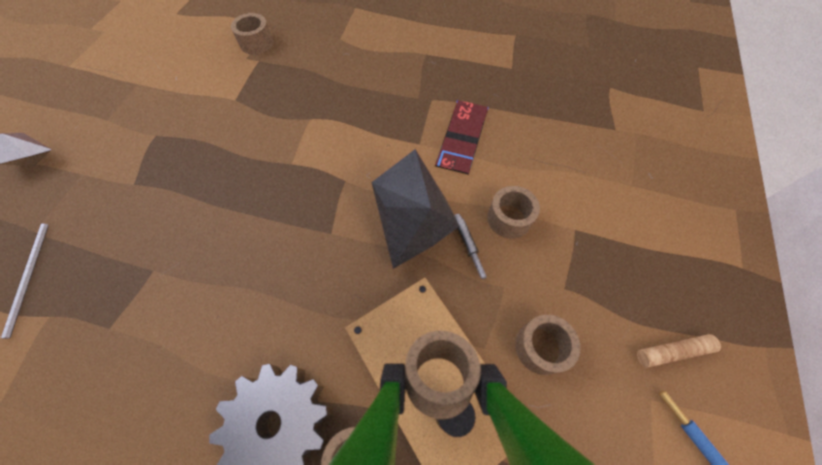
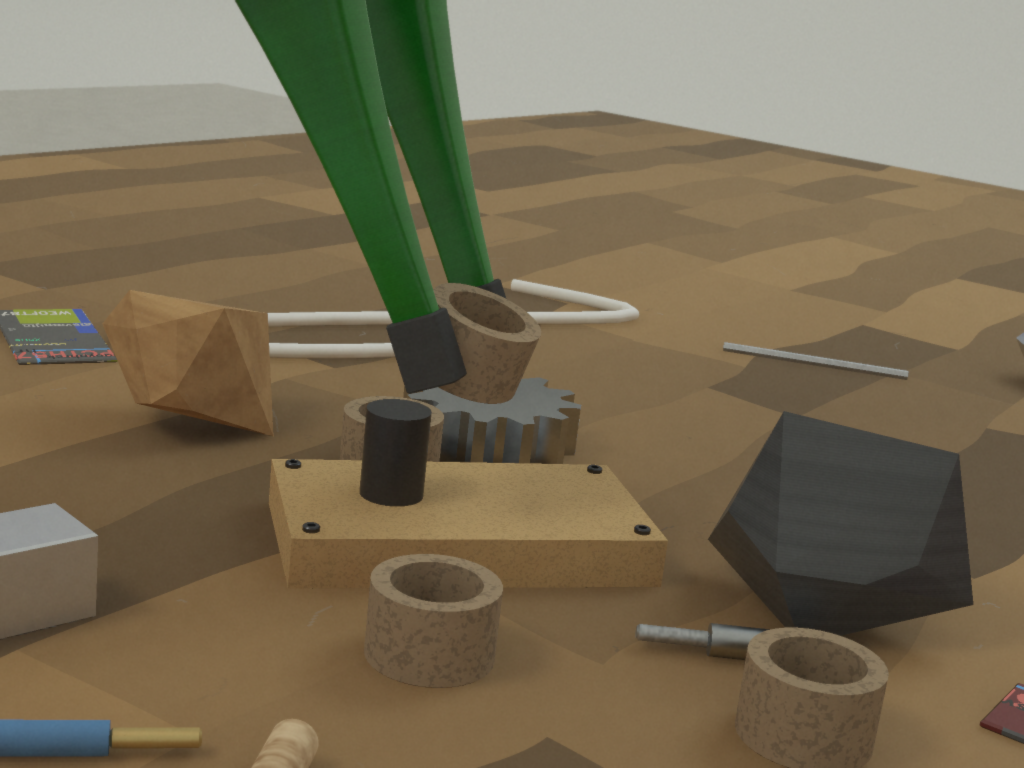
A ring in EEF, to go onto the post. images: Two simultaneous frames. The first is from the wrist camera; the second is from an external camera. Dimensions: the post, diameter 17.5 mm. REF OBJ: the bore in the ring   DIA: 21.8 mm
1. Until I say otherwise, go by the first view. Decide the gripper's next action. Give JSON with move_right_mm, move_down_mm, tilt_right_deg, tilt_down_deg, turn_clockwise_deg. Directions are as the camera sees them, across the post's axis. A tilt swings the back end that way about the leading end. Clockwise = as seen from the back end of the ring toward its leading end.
{"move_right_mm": 8.2, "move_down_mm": 13.6, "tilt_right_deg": -1, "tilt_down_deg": 17, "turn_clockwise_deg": 0}
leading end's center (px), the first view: (439, 382)
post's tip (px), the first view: (456, 415)
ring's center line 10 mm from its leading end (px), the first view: (441, 373)
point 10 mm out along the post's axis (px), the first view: (459, 416)
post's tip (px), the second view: (399, 409)
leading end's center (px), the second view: (461, 373)
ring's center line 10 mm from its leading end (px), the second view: (474, 341)
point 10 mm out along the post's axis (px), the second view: (402, 373)
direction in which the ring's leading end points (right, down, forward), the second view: [-0.37, 0.84, 0.39]
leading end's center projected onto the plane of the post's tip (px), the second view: (457, 411)
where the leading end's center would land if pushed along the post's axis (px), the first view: (437, 383)
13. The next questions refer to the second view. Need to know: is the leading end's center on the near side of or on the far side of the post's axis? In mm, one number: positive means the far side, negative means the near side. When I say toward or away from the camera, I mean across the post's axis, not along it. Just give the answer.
2.9
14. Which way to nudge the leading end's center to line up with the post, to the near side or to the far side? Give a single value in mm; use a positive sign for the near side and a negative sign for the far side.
2.9
